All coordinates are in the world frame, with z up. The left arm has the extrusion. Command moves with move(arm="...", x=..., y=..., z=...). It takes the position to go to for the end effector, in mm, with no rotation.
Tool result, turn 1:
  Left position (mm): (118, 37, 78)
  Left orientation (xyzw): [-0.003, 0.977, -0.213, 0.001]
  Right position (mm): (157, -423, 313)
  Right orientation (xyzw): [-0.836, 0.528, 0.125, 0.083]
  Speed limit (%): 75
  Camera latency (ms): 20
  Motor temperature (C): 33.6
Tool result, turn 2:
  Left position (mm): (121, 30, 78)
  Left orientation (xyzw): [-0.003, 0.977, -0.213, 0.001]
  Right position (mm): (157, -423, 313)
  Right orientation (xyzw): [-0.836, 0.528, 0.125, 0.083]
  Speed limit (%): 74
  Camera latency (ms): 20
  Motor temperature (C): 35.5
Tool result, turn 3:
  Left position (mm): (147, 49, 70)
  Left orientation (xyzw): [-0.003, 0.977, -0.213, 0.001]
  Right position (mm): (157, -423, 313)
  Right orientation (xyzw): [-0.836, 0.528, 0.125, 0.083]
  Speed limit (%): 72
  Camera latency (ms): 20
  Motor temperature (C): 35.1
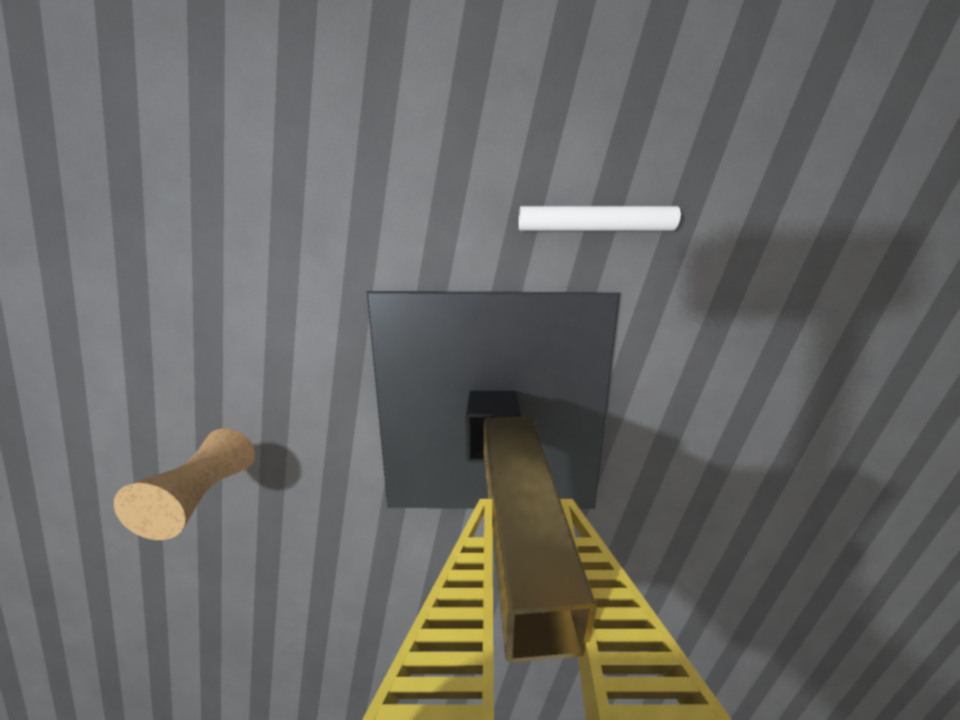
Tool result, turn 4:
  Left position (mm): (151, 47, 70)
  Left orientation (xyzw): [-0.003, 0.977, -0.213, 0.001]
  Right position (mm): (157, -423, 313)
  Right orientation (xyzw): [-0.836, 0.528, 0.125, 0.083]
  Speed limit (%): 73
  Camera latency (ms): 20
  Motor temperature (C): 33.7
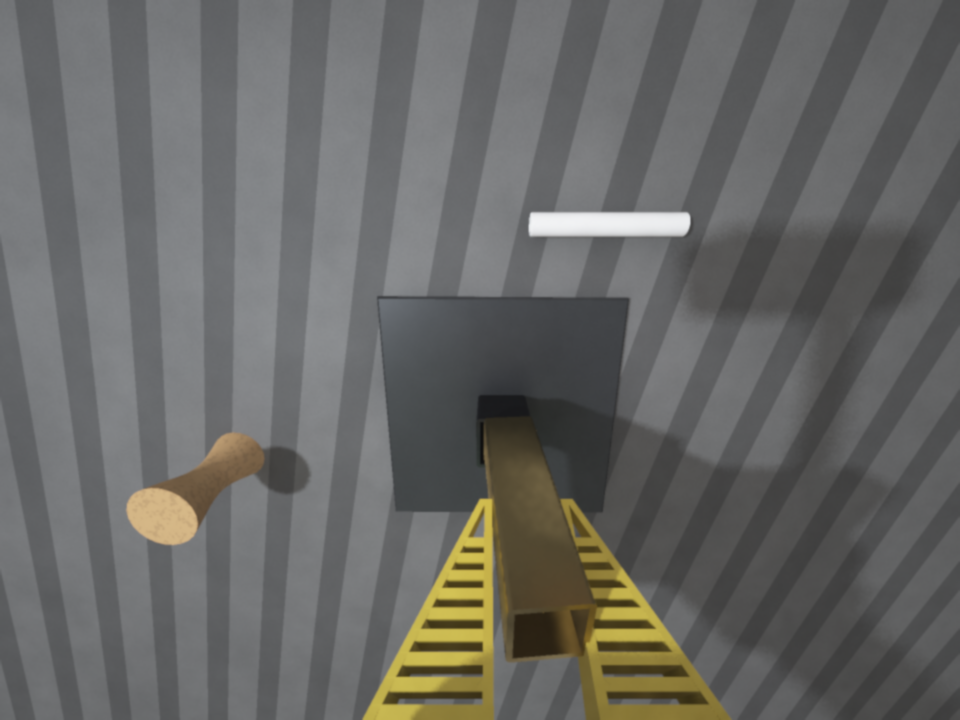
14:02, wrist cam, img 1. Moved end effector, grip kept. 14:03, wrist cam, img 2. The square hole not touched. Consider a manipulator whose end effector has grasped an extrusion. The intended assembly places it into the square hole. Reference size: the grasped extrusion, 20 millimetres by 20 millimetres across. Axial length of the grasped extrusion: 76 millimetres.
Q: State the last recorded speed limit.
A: 73%

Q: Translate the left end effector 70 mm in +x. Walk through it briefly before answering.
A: Now at (151, 47, 70)
Move by (70, 0, 0)
x: 151 + 70 = 221
y: 47 + 0 = 47
z: 70 + 0 = 70
=> move(arm="left", x=221, y=47, z=70)

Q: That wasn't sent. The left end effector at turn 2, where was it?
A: (121, 30, 78)
